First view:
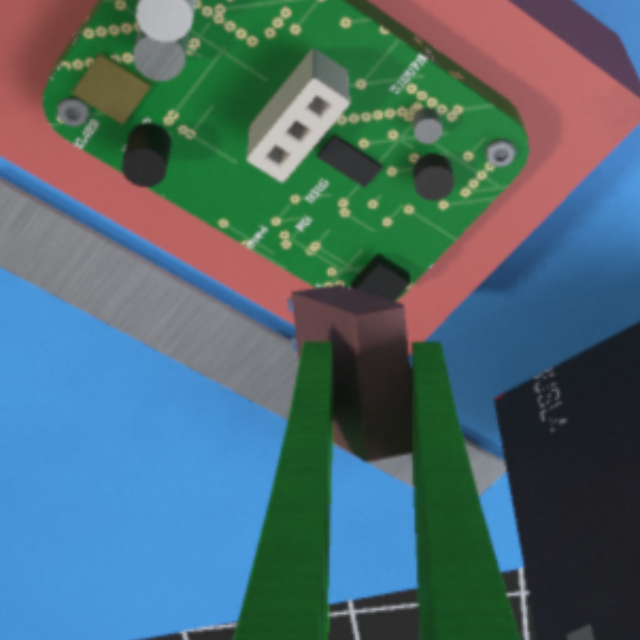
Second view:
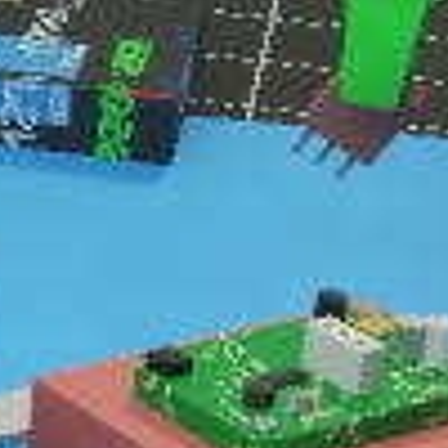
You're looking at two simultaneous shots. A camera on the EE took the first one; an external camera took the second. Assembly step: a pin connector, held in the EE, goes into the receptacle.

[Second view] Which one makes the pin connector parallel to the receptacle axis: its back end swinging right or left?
left
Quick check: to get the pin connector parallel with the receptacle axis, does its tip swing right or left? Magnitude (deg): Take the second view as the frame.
24 degrees right
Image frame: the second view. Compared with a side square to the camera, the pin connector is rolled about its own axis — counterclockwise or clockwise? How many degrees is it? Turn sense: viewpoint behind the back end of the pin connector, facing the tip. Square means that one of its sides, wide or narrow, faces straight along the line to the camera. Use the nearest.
Can't tell exactly from this view: somewhere between 11 degrees clockwise and 25 degrees counterclockwise. I'd look again from closer, or from another side.
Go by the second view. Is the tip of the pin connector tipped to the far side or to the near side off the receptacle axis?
far side
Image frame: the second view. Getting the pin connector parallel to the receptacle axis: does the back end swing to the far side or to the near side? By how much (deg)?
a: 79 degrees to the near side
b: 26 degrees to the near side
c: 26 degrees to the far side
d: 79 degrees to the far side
c
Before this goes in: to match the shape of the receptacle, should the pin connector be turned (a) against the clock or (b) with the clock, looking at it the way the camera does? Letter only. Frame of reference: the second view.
b
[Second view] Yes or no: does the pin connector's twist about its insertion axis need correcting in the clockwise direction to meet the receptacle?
Yes
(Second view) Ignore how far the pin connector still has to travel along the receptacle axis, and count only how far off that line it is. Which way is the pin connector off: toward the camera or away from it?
Away from the camera, 1 mm.
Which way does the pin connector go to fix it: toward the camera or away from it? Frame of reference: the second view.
Toward the camera, 1 mm.
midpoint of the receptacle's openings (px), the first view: [297, 131]
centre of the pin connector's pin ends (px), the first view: [297, 343]
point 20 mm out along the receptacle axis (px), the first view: [296, 204]
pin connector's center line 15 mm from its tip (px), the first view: [339, 362]
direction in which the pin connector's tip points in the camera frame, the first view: [-0.37, -0.07, 0.93]
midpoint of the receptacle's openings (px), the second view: [346, 333]
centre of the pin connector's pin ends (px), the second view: [316, 162]
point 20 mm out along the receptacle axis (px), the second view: [358, 244]
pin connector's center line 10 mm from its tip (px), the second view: [341, 134]
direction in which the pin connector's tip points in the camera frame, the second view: [-0.33, 0.54, 0.77]
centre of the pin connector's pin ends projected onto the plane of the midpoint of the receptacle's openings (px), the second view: [294, 324]
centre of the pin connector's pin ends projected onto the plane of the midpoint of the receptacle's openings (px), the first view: [299, 193]
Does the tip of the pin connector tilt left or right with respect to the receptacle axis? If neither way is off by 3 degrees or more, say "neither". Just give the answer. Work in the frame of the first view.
left
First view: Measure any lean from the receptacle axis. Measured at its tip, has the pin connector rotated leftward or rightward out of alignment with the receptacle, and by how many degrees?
Leftward, 19°
